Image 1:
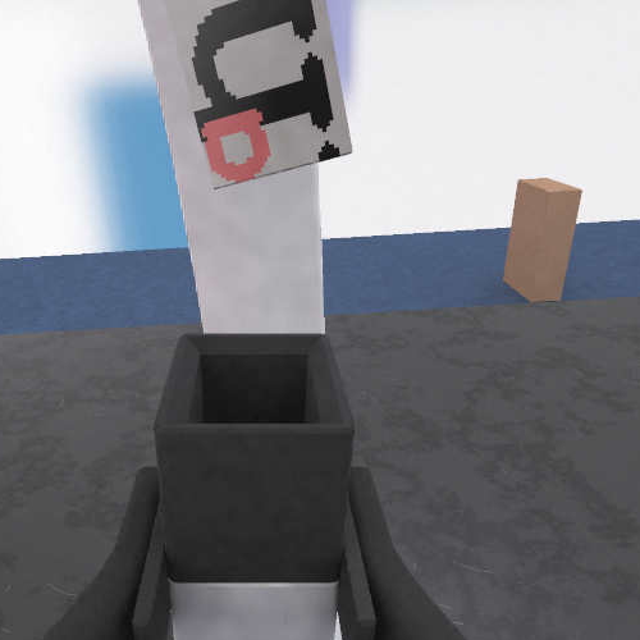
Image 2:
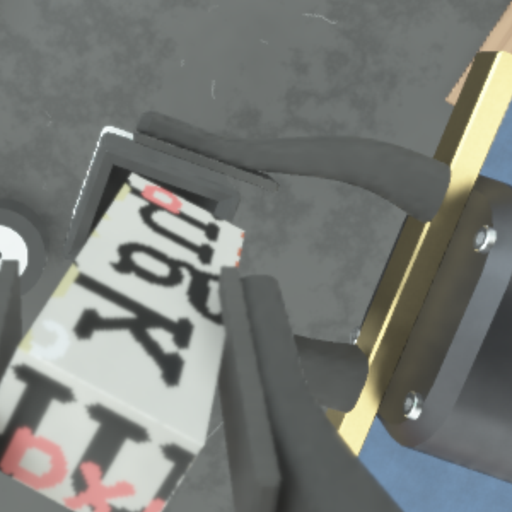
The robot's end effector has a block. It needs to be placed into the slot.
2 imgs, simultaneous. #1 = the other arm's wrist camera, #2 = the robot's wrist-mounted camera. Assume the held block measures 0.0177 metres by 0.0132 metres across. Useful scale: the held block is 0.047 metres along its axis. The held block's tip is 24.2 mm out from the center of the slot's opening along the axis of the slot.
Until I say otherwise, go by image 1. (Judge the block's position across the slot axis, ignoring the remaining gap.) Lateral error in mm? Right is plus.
3.6 mm

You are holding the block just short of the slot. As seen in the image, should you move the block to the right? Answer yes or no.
No
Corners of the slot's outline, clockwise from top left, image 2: (112,165), (219,203), (189,283), (83,247)

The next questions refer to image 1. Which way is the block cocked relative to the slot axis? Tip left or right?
Right

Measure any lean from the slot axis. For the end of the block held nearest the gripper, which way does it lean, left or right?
left
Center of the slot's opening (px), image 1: (254,373)

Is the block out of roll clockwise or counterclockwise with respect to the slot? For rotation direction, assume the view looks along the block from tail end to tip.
Clockwise
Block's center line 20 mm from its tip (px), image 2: (140,305)
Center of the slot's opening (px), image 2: (151,225)
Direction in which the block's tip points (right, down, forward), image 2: [0.21, -0.32, 0.93]

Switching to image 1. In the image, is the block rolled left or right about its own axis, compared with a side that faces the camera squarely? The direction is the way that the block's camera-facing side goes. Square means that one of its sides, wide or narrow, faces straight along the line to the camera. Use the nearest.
Left
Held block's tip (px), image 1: (288,170)
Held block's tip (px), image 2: (168,239)

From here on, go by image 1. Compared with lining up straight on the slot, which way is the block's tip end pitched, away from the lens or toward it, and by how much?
Toward the lens, 8.6°

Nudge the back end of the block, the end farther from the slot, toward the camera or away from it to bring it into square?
Toward the camera

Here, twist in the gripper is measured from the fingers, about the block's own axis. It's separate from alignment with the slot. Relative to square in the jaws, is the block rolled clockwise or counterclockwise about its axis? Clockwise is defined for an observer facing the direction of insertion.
Clockwise
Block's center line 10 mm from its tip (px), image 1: (266,67)
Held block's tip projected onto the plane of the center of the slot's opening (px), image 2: (159,206)
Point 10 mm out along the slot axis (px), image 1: (254,297)
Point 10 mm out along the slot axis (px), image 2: (154,238)
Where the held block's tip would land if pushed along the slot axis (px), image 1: (282,373)

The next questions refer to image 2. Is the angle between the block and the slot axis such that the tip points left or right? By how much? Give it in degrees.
13.0° right
